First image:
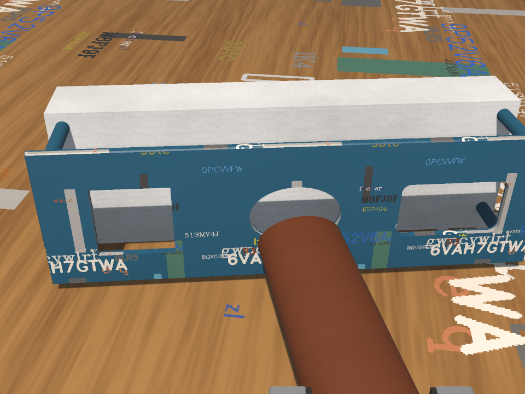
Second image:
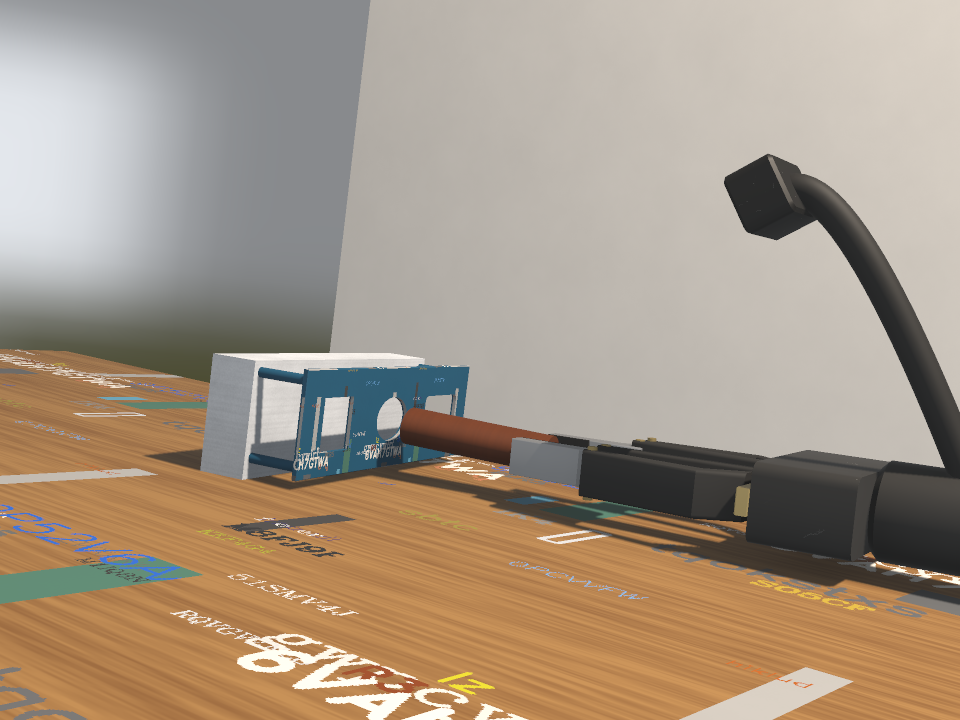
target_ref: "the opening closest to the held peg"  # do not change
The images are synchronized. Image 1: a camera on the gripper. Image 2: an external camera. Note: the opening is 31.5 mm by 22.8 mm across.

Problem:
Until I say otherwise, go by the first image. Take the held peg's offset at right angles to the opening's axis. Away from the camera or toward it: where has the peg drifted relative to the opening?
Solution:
Away from it
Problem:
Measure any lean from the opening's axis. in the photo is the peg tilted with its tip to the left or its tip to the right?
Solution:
left
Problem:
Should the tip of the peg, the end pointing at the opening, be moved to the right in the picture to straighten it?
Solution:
Yes
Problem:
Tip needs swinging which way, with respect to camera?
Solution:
Away from the camera.
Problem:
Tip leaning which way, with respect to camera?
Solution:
Toward the camera.
